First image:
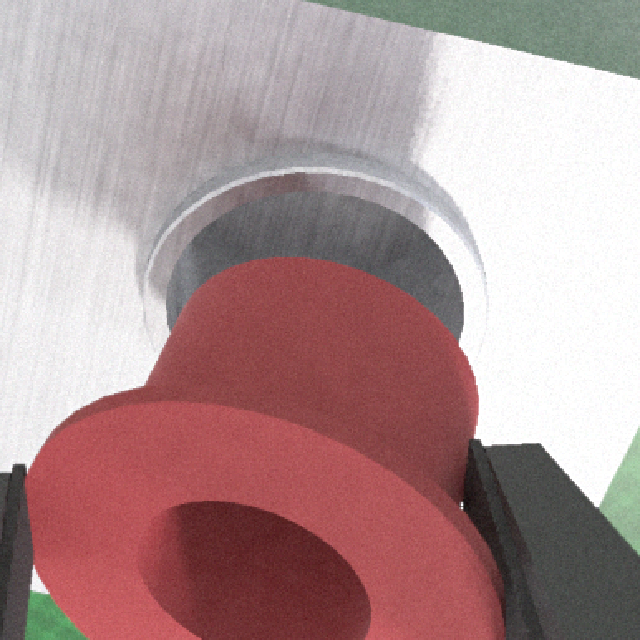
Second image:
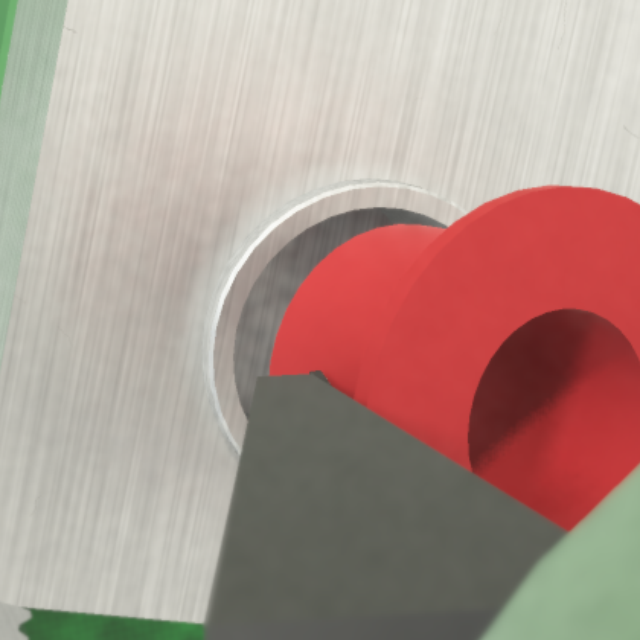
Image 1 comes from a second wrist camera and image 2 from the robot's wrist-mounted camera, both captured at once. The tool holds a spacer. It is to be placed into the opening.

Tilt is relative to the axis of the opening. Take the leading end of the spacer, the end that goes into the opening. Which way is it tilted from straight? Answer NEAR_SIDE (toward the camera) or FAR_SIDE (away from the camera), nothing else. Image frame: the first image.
NEAR_SIDE
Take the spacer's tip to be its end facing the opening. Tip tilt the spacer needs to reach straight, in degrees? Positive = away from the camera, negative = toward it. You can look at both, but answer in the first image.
+3.7°
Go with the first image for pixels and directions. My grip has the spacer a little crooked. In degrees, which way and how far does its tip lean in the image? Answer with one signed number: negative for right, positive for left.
-13.0°
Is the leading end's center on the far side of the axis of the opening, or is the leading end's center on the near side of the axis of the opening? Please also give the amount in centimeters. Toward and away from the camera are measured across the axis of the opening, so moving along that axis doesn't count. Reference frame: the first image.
0.00 cm
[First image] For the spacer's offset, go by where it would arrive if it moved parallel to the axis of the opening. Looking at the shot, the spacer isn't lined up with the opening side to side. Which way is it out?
Right
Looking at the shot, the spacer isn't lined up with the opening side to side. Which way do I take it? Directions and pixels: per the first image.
Left
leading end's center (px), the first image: (322, 380)
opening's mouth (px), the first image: (314, 315)
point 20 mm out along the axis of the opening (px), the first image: (308, 451)
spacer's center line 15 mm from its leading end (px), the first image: (282, 495)
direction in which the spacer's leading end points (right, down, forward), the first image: [0.27, -0.50, 0.82]
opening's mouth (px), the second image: (372, 349)
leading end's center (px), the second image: (398, 374)
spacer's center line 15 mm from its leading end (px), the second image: (489, 402)
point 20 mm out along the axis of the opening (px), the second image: (447, 399)
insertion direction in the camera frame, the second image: [-0.21, -0.15, 0.97]
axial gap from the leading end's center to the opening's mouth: 1.02 cm
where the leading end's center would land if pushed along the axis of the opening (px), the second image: (362, 350)
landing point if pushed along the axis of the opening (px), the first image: (324, 315)
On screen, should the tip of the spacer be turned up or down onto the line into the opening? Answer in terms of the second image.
up
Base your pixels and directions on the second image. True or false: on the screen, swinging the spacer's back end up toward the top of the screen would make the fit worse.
True
